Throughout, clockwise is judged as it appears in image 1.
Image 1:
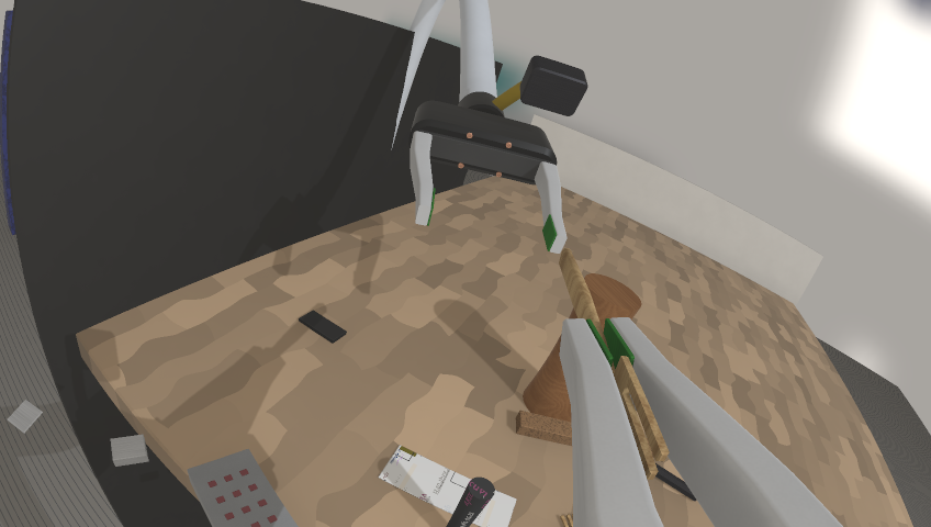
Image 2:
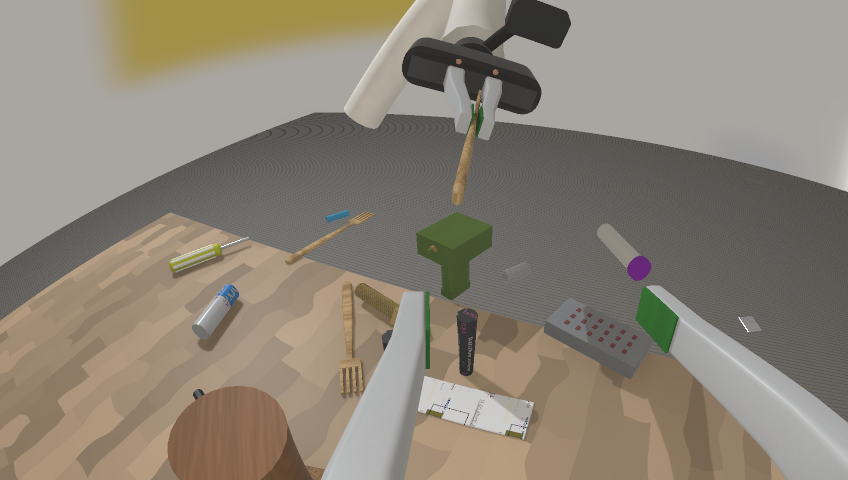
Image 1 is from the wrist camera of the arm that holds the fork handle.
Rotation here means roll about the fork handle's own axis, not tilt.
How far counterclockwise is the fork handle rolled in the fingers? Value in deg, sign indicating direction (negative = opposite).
-11
